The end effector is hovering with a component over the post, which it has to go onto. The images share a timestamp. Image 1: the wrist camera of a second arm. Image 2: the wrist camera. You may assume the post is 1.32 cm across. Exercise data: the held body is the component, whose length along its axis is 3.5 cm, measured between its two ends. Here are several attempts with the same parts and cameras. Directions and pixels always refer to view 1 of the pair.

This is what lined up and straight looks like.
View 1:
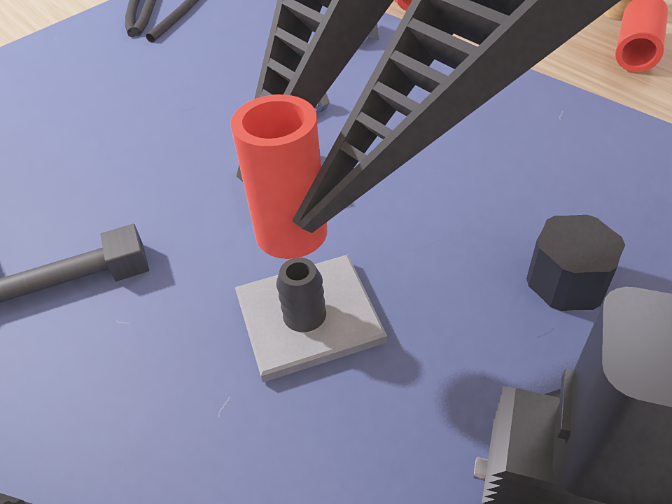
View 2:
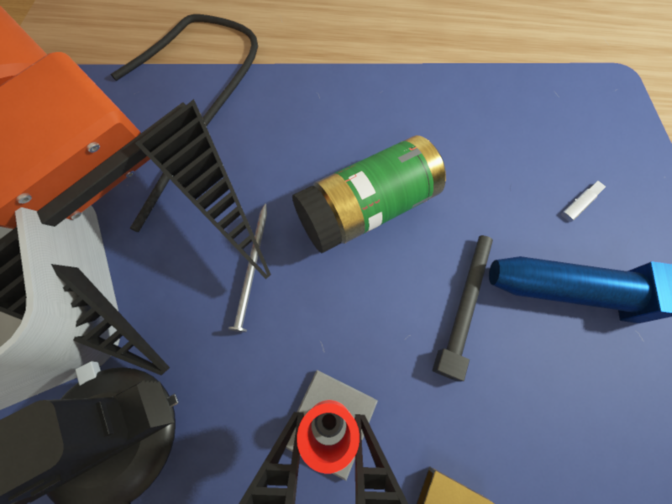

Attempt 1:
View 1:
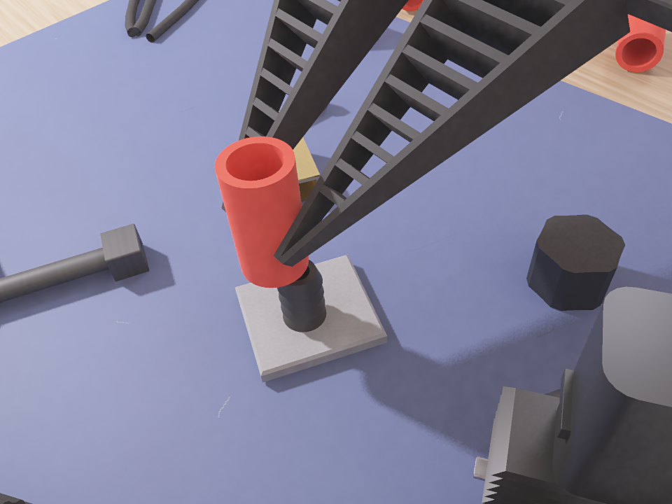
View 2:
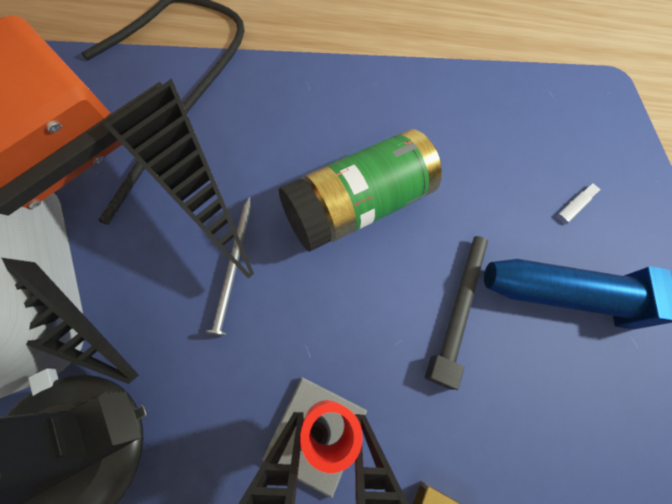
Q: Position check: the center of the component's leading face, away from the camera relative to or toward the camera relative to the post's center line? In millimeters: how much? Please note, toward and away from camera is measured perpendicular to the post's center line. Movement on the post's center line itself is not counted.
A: away, 1.6 mm
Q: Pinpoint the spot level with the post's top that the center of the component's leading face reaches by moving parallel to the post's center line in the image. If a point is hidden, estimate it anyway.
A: [276, 270]
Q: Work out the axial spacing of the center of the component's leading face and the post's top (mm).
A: 3.6 mm

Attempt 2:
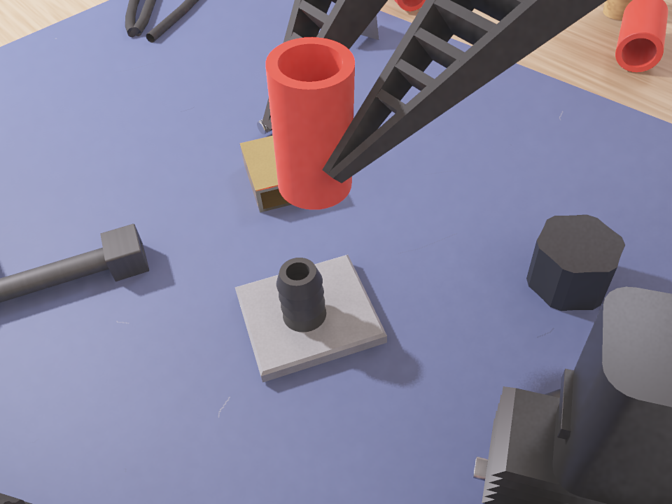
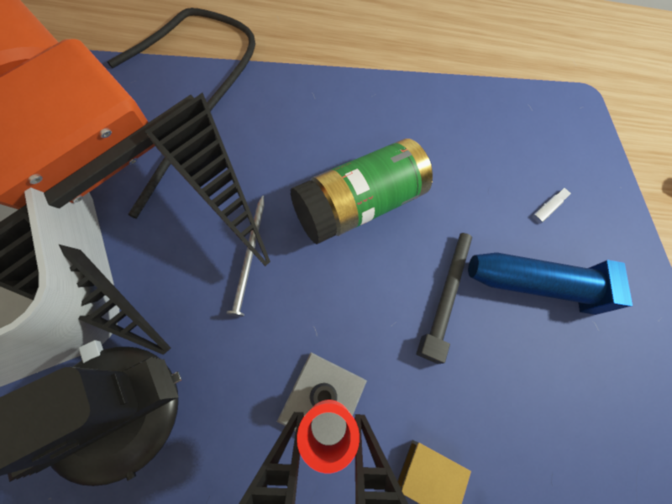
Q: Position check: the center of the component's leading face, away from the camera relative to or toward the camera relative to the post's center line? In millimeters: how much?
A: away, 5.9 mm
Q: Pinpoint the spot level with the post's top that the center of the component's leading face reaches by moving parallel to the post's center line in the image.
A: [322, 252]
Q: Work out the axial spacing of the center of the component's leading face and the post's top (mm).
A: 25.8 mm

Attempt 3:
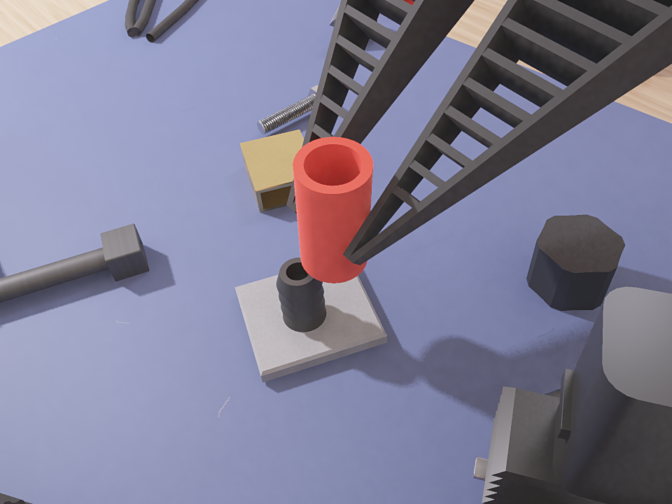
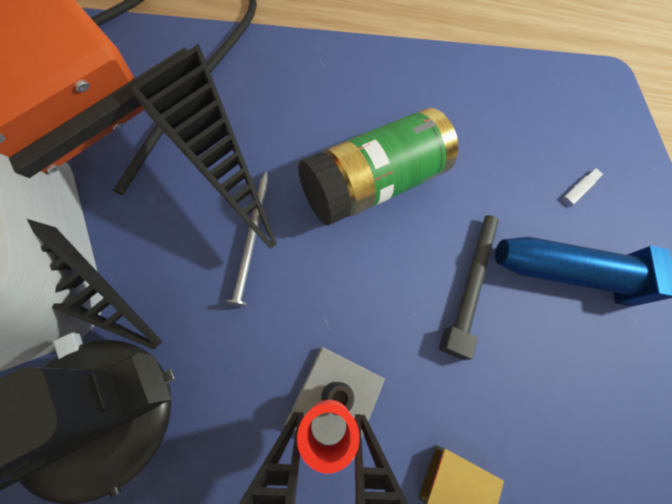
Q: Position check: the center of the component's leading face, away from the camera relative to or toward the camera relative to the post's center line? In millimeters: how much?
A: away, 1.9 mm
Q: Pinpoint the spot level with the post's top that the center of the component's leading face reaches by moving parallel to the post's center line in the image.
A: [334, 261]
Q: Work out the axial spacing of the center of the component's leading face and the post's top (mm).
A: 2.2 mm

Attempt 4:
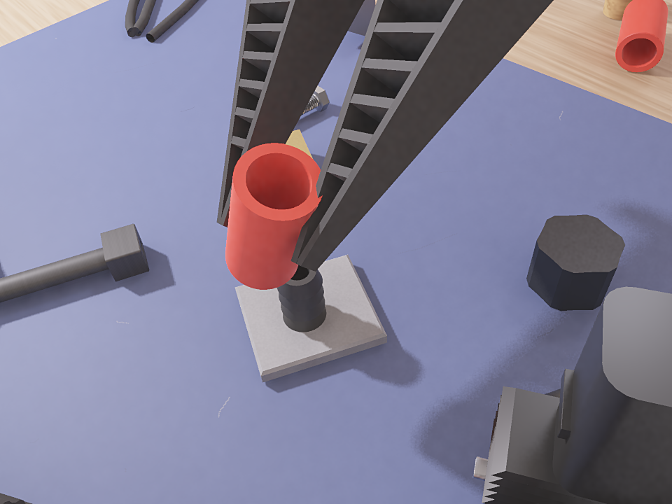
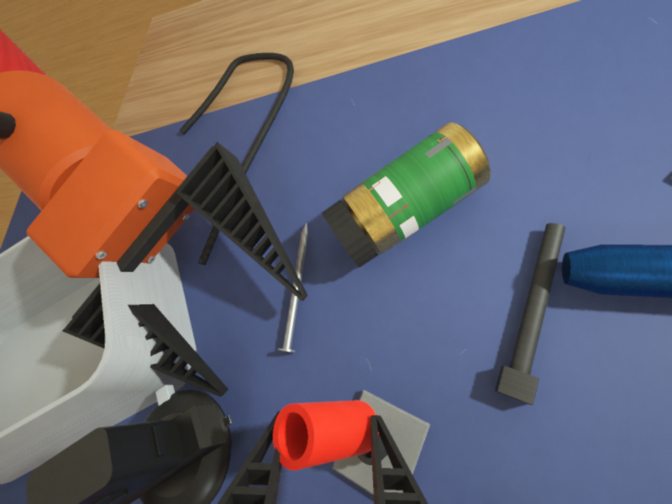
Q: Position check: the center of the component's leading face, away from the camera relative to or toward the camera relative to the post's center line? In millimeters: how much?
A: toward, 4.9 mm
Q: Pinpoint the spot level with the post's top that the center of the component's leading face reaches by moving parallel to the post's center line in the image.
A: [269, 290]
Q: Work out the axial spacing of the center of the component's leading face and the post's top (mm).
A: 13.8 mm
